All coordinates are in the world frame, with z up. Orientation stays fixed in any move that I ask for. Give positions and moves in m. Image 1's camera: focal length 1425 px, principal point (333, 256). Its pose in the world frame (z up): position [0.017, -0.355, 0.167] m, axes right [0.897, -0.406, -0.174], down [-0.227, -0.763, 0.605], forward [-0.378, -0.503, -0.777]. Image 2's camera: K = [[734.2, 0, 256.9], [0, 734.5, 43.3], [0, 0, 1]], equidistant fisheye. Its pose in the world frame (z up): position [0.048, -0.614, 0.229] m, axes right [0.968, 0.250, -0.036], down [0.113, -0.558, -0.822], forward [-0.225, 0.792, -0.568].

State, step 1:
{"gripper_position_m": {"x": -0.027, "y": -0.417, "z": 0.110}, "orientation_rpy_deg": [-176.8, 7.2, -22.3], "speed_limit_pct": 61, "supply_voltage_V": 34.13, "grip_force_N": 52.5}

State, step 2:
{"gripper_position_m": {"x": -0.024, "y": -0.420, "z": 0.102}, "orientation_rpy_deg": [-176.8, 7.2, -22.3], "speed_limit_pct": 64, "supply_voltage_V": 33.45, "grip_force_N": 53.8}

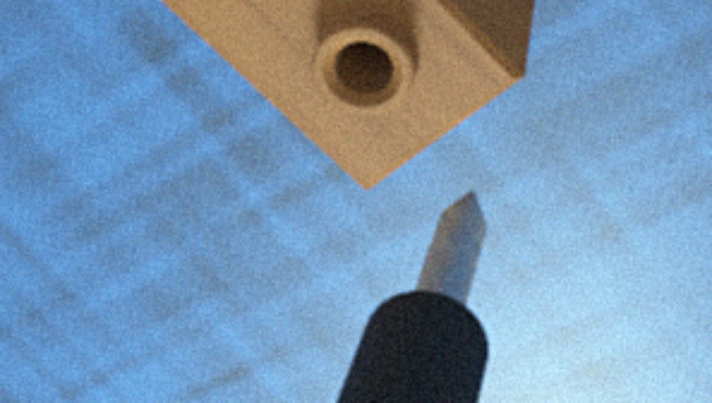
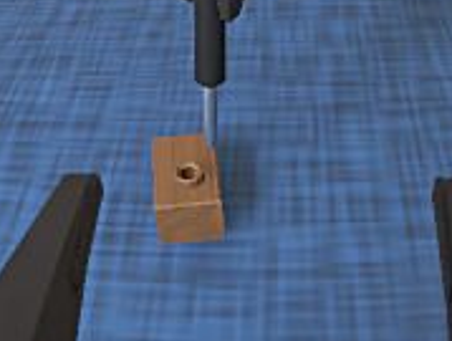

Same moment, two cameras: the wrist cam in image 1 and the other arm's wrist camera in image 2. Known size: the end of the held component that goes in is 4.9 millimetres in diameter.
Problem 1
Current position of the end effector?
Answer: {"x": -0.024, "y": -0.420, "z": 0.102}
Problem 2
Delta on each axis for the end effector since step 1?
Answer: {"x": 0.003, "y": -0.003, "z": -0.008}
